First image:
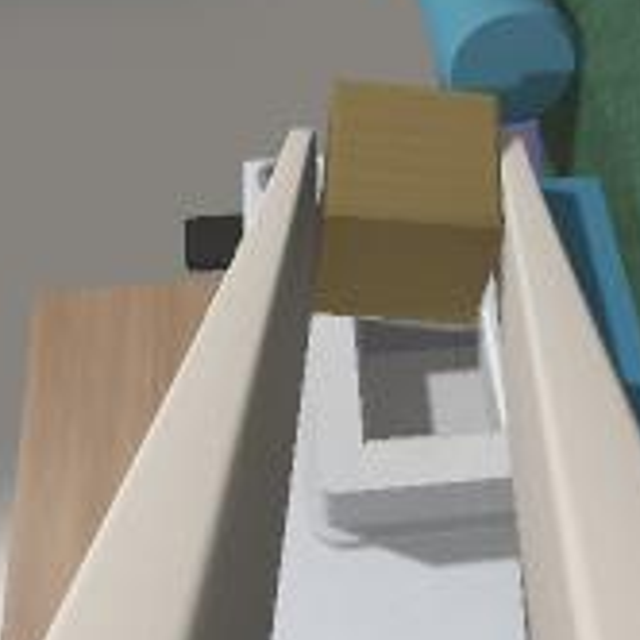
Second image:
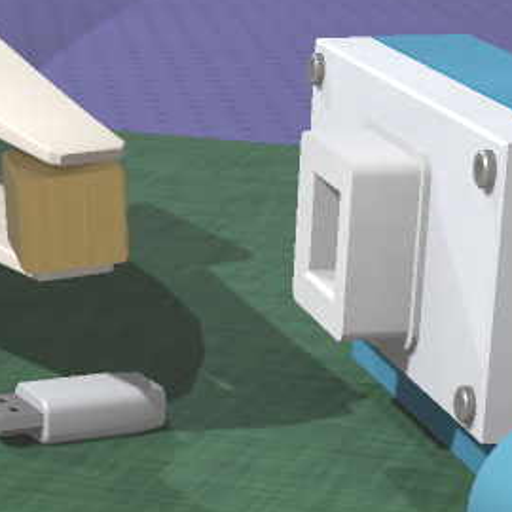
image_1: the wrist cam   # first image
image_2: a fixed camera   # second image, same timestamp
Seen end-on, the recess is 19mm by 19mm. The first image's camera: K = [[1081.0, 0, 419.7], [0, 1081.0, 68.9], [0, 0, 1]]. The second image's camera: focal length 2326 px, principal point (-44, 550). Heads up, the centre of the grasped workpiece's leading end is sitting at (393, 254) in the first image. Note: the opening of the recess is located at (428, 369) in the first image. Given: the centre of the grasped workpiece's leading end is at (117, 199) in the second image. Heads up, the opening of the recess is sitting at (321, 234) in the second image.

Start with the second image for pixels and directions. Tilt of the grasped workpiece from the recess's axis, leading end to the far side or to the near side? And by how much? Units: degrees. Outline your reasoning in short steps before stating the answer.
If it were straight, the grasped workpiece would be seen about 78° from end-on
It's seen about 80° from end-on
Its back end leans 80 - 78 = 2° to the far side, so its leading end points to the near side
So: Near side, 2°
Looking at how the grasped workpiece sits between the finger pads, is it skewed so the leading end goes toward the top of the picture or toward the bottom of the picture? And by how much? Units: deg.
Up, 8°
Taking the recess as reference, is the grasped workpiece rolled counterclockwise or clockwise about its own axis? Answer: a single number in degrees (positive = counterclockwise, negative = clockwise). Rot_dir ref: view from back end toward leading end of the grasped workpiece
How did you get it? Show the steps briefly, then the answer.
Across its leading end, its midline runs from (115, 157) to (119, 240)
Matched to the recess, that would run from (114, 156) to (120, 242)
So it's rolled about 6° clockwise
So: -6
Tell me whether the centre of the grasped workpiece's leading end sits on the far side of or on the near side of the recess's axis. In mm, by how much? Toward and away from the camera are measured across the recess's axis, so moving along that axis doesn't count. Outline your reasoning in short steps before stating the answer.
The second image: leading end at (117, 199), recess at (321, 234)
The first image: leading end at (393, 254), recess at (428, 369)
Let g be the gap along the axis, d the offset away from the second image's camera, and s the offset downward in the second image
s ≈ -7.7 mm
In the second image it looks 37.7 mm out along the axis: 0.96 g + 0.29 d = 37.7
In the first image it looks 12.4 mm out along the axis: 0.46 g - 0.8 d + 0.39 s = 12.4
Solving: g = 38.4 mm, d = 2.8 mm
So: Far side, 2.8 mm
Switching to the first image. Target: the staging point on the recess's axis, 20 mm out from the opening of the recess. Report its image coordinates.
(436, 297)
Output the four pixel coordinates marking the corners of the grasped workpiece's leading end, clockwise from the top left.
(327, 192), (461, 203), (465, 322), (318, 311)
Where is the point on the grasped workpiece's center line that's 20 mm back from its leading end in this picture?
(417, 146)
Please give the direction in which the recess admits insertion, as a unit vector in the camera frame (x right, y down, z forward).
[-0.05, 0.68, 0.73]
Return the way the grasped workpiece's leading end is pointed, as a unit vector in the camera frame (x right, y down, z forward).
[-0.14, 0.68, 0.72]
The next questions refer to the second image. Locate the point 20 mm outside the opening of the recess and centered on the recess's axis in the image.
(218, 237)
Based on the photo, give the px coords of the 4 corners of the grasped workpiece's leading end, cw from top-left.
(106, 143), (125, 171), (128, 255), (110, 225)
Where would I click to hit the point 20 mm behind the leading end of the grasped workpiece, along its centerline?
(12, 212)
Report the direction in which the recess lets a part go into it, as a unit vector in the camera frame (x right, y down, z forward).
[0.99, -0.05, 0.13]
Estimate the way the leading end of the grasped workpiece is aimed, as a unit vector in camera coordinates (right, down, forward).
[0.99, -0.14, 0.10]
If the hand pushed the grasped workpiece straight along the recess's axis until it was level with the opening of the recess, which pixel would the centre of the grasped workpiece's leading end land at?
(316, 193)
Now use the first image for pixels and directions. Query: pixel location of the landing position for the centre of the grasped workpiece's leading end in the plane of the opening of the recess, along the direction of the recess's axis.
(385, 404)
